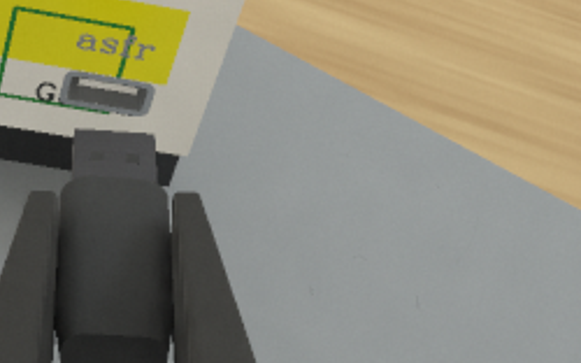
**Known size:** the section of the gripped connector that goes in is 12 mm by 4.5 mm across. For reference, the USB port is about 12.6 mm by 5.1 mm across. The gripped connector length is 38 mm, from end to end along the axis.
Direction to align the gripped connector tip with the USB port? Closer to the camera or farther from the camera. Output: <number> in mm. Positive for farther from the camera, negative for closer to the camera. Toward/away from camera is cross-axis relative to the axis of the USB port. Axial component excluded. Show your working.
Leading end at (113, 140), USB port at (107, 93)
Gap along the axis ≈ 15.5 mm
Pushed straight in, it lands at (113, 72)
Its miss has a component of 21.0 px closer to the camera
Scale that way ≈ 4.71 px/mm
Offset = 21.0 / 4.71 = 4.5 mm
=> +4.5
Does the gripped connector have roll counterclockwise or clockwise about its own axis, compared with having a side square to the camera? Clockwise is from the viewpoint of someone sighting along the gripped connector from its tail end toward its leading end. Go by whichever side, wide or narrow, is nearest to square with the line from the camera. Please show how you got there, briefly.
Across its leading end, its midline runs from (73, 138) to (153, 143)
Square to the camera, that would run from (73, 140) to (153, 140)
So it's rolled about 5° clockwise
=> clockwise
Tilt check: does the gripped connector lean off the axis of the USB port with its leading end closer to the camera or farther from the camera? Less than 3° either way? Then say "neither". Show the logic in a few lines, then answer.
If it were straight, the gripped connector would be seen about 44° from end-on
It's seen about 44° from end-on
Its tail end leans 44 - 44 = 0°
=> neither
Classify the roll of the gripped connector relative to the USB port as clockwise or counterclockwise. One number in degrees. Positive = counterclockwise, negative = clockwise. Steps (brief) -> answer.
Across its leading end, its midline runs from (73, 138) to (153, 143)
Matched to the USB port, that would run from (74, 134) to (152, 147)
So it's rolled about 7° counterclockwise
=> +7
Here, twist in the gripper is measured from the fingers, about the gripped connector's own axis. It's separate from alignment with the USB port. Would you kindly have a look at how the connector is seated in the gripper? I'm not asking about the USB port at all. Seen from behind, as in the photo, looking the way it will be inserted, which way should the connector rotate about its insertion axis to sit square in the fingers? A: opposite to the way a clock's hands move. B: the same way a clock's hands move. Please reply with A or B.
A
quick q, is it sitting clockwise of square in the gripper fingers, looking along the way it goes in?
yes
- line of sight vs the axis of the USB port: 42°
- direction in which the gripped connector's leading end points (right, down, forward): [0.01, -0.61, 0.80]
